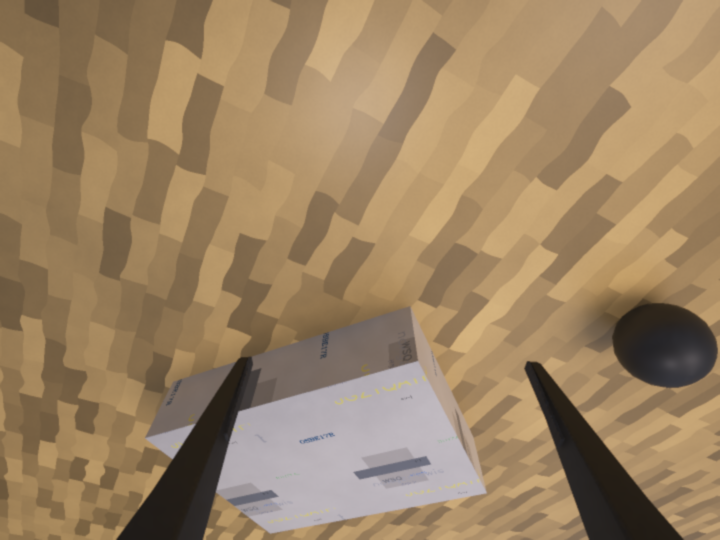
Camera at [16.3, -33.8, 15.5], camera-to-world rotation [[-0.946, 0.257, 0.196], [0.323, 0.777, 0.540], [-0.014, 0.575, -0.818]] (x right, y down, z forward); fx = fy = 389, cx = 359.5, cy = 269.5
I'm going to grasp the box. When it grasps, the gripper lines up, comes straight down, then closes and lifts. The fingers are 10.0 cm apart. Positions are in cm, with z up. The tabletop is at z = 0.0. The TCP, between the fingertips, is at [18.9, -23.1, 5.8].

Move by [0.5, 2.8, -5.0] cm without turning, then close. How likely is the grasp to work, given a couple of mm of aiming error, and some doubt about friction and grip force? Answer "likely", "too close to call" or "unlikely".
unlikely

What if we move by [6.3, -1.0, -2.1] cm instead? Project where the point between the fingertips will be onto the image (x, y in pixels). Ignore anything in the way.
[238, 340]

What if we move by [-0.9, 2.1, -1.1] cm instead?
[423, 371]

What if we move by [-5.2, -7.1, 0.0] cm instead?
[510, 129]

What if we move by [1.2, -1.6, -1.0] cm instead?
[344, 319]

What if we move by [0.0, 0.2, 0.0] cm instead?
[390, 365]

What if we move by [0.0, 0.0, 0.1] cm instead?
[388, 363]
